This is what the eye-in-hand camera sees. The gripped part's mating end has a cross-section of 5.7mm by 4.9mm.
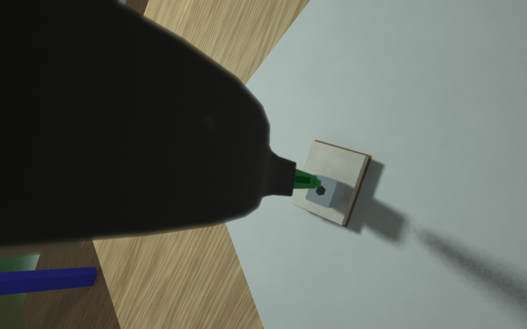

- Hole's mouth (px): (320, 190)
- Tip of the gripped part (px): (317, 182)
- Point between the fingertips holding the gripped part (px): (272, 177)
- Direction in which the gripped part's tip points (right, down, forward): [0.52, 0.11, 0.85]
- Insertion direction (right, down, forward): [0.52, 0.11, 0.85]
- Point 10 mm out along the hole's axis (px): (314, 190)
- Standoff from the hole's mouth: 10 mm
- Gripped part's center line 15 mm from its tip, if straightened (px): (307, 181)
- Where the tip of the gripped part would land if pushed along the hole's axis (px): (323, 183)
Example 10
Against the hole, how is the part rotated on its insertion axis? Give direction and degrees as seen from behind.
Anticlockwise 13.2°
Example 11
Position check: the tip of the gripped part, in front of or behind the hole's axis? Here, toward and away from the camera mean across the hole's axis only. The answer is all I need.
In front
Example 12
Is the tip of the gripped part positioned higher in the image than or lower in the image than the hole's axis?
Higher
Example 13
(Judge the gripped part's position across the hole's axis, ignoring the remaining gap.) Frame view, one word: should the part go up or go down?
down
